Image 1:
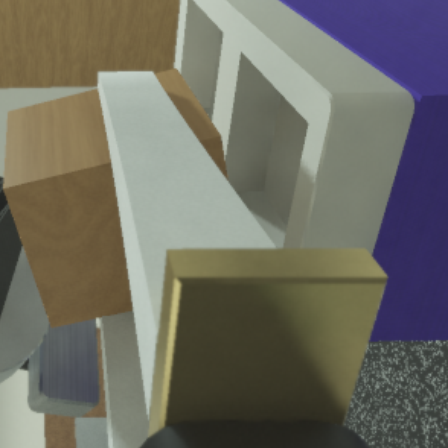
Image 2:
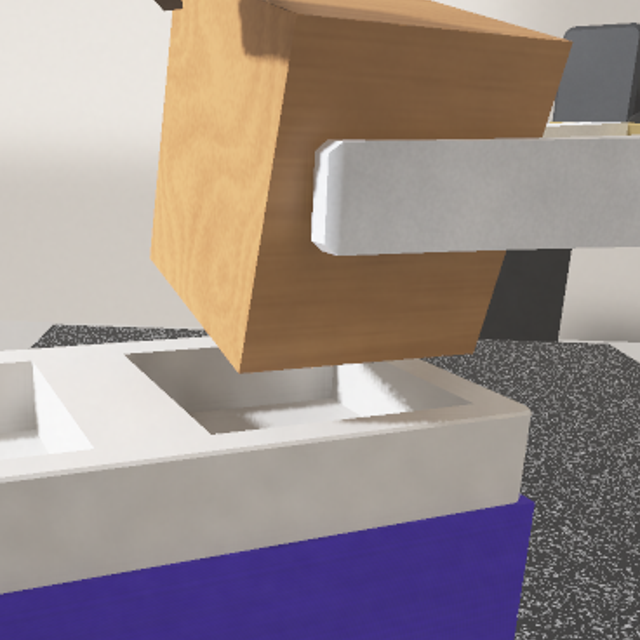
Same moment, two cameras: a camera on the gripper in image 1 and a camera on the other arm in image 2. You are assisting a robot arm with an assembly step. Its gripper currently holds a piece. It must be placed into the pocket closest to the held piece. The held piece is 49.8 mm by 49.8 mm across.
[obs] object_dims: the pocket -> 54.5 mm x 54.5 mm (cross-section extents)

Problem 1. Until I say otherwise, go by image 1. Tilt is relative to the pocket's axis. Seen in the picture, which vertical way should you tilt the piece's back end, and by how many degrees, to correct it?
Up, 13°
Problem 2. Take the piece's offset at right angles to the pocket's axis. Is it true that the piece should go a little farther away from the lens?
Yes
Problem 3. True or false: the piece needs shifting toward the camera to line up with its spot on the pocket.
False
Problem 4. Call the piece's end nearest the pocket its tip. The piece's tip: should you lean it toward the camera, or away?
away
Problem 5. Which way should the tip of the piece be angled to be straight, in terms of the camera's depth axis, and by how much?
Away from the camera, 7°
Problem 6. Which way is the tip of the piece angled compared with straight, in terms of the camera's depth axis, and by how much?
Toward the camera, 7°
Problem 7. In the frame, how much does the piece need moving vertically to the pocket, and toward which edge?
2 mm, toward the top edge
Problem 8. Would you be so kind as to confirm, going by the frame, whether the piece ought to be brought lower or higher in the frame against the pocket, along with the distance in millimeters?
Higher, 2 mm
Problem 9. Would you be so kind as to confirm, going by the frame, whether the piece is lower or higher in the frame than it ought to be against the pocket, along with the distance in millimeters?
Lower, 2 mm
